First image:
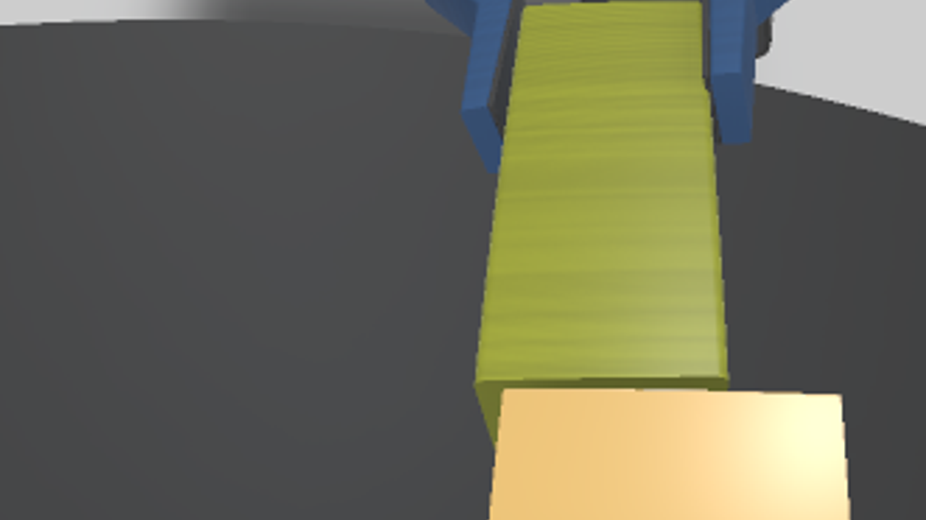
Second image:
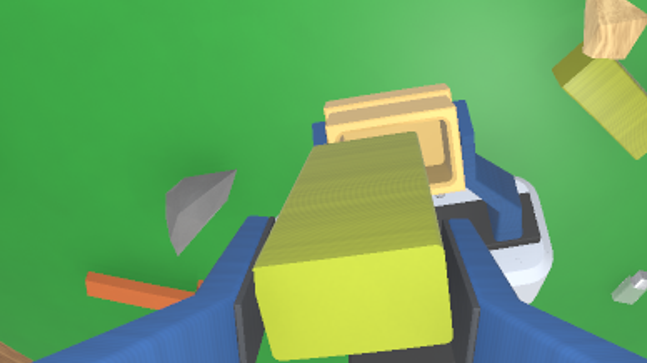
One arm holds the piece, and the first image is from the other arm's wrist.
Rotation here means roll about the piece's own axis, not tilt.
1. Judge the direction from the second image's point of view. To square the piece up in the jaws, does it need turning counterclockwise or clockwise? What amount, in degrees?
10° clockwise
